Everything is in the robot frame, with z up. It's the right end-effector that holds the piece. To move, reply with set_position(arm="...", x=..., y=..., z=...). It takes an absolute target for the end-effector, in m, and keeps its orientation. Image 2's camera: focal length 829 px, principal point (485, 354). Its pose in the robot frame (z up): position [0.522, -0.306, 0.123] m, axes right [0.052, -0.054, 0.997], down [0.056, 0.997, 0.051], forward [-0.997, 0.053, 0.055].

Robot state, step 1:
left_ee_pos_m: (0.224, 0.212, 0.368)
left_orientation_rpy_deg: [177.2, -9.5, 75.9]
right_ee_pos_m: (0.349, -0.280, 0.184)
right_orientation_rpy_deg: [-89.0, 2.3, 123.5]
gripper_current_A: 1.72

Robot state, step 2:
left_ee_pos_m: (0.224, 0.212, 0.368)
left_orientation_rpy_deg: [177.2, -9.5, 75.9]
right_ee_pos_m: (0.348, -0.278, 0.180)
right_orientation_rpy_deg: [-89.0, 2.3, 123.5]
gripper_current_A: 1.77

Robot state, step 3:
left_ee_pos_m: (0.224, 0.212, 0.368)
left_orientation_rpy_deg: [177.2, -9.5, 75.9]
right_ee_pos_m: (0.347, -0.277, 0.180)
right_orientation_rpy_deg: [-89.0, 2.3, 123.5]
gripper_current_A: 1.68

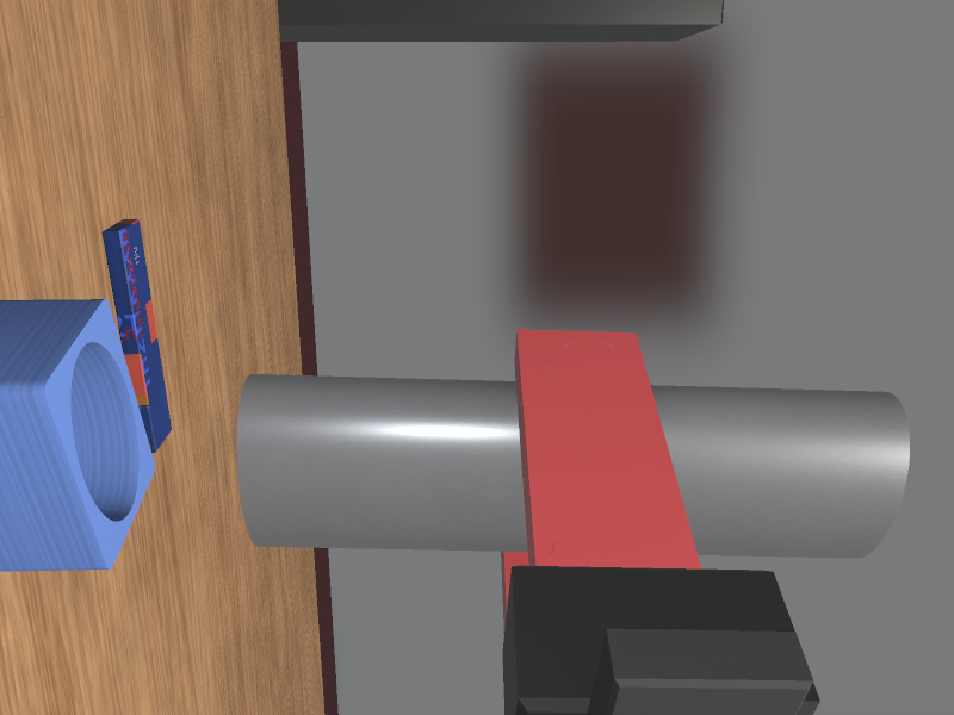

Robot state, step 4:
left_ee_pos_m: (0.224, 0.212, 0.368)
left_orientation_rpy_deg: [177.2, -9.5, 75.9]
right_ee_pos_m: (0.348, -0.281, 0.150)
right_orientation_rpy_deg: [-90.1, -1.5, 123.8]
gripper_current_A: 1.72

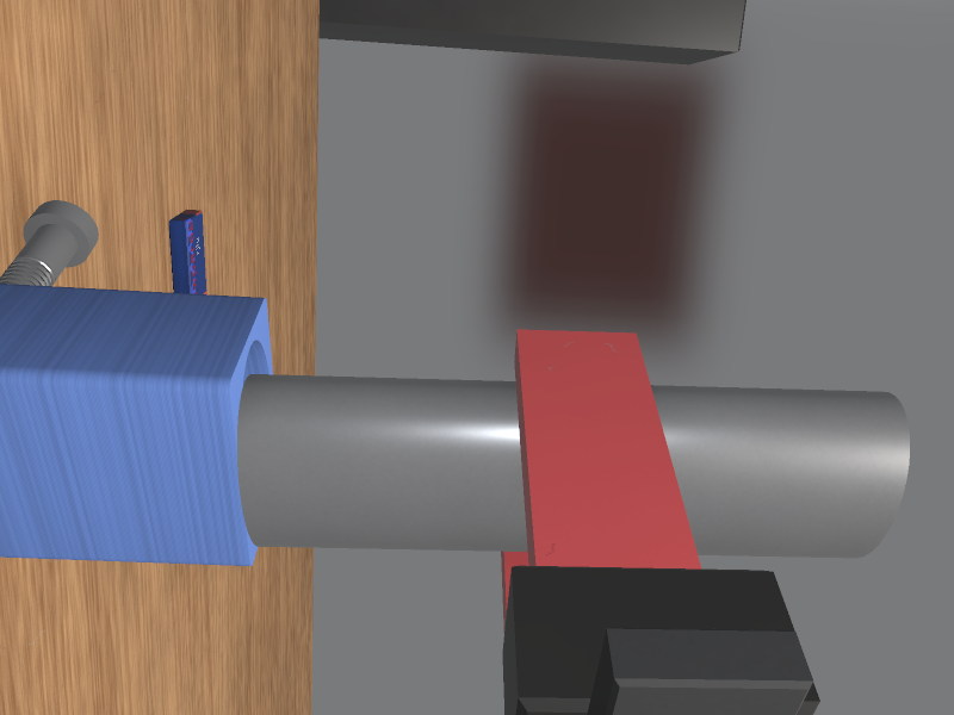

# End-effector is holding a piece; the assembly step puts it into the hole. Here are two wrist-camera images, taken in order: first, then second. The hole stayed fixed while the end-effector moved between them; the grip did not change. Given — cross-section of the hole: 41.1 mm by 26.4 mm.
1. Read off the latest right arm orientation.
[-90.1, -1.5, 123.8]
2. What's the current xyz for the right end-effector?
(0.348, -0.281, 0.150)
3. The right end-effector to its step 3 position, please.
set_position(arm="right", x=0.347, y=-0.277, z=0.180)
